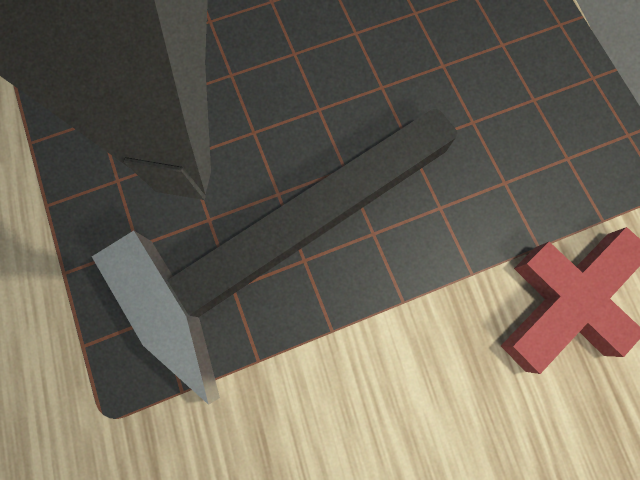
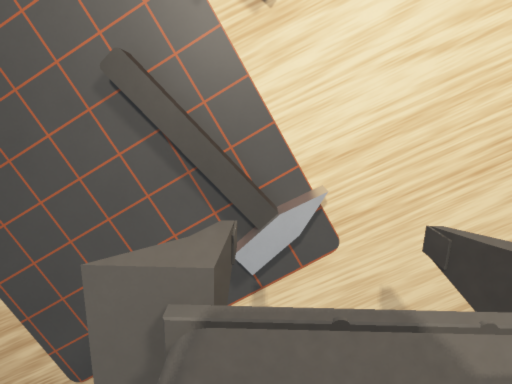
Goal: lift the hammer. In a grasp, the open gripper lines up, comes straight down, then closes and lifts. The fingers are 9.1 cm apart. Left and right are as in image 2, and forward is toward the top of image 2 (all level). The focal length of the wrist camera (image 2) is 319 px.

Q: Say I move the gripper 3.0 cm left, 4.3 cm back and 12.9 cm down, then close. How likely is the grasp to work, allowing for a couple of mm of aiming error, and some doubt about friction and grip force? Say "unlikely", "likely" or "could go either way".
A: could go either way

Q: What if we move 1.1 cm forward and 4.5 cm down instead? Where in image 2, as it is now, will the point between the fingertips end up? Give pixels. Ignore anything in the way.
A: [315, 191]

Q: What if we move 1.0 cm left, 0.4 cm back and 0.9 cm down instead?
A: [306, 237]
